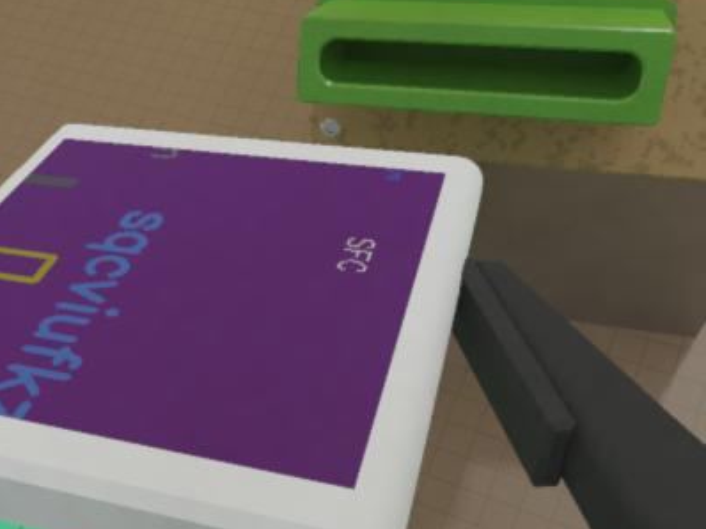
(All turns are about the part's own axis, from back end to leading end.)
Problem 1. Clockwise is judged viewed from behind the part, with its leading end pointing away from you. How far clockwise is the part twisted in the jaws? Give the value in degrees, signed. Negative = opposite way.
-3
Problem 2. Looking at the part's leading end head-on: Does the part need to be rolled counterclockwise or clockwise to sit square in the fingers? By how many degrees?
Counterclockwise, 3°
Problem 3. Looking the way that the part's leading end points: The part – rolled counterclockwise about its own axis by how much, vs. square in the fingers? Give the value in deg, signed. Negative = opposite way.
3
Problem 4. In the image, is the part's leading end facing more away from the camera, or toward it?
Away
